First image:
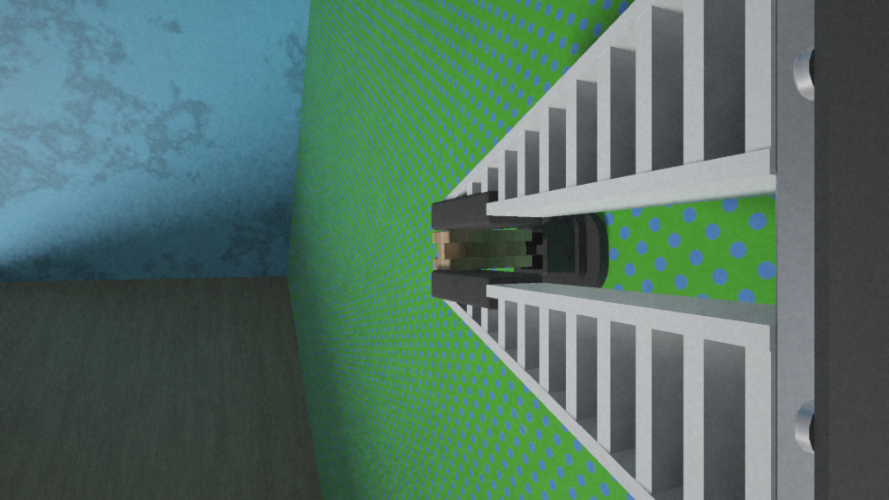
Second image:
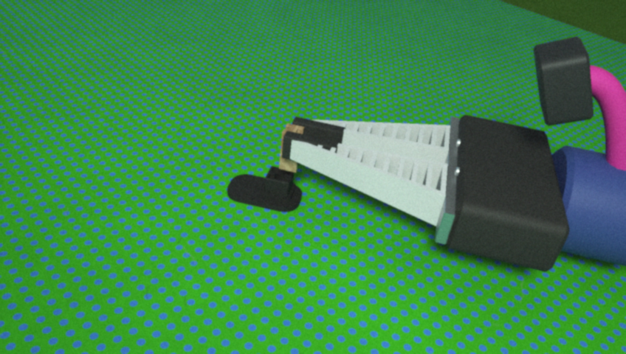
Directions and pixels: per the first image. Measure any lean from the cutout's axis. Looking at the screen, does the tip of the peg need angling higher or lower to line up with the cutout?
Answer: Lower

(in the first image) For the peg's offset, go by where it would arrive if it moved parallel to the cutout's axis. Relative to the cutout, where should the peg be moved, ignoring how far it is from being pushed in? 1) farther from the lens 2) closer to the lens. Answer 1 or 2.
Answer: 1

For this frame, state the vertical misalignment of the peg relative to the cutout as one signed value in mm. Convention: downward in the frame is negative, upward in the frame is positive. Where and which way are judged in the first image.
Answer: +0.7 mm
